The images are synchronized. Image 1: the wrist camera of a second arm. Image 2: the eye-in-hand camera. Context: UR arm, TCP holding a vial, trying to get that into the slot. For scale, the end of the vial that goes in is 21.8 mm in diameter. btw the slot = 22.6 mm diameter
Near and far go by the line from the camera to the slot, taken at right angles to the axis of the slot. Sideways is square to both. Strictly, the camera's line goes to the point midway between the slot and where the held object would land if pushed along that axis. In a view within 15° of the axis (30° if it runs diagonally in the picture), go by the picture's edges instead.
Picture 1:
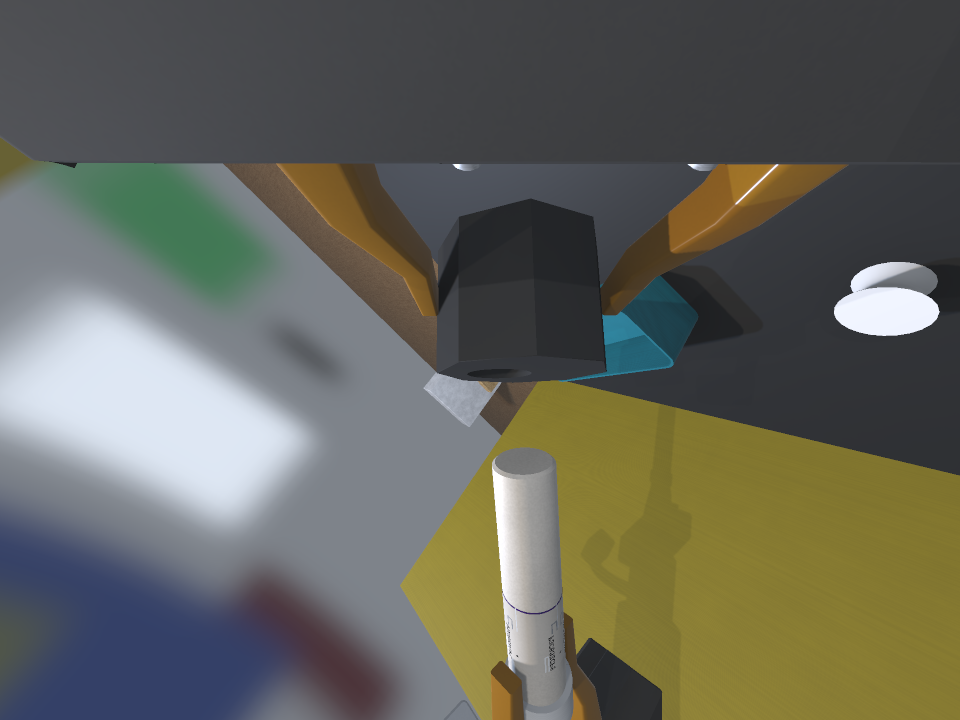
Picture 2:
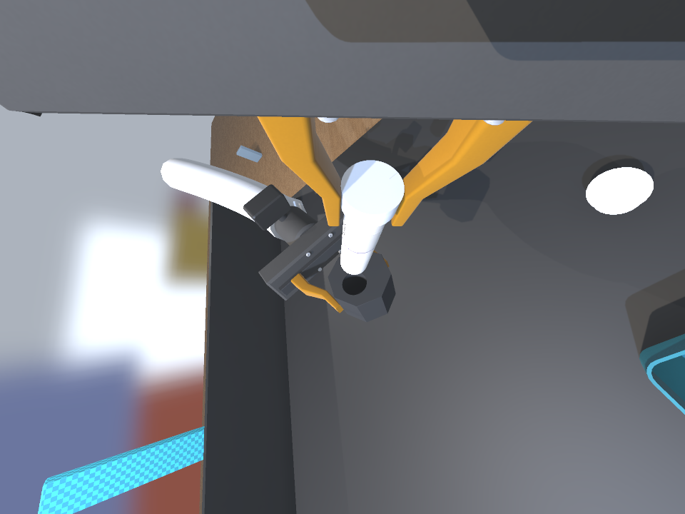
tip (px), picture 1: (523, 460)
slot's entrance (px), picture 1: (499, 374)
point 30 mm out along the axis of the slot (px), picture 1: (500, 461)
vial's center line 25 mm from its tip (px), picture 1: (527, 525)
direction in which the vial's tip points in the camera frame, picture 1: [-0.08, -0.98, -0.18]
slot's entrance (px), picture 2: (354, 283)
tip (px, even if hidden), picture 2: (353, 261)
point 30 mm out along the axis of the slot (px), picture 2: (345, 267)
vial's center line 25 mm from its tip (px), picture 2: (356, 250)
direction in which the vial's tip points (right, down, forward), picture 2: [-0.03, 0.33, 0.94]
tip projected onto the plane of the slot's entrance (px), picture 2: (361, 278)
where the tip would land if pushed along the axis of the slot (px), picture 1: (520, 374)
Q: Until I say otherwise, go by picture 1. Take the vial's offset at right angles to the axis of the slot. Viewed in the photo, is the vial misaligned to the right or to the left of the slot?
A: Right
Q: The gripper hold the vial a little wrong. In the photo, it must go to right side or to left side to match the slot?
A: Left side
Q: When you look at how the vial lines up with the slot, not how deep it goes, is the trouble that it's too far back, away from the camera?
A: Yes
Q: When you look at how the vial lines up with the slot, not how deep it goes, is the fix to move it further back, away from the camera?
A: No
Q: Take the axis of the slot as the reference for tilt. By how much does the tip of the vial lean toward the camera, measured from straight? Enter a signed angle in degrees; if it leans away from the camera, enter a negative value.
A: 21°
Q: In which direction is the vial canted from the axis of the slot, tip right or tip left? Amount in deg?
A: 3° left
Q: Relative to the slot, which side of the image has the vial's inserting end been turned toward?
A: Left
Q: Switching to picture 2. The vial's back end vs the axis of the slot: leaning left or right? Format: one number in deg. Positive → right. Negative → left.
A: 11
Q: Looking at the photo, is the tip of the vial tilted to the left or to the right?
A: To the left.
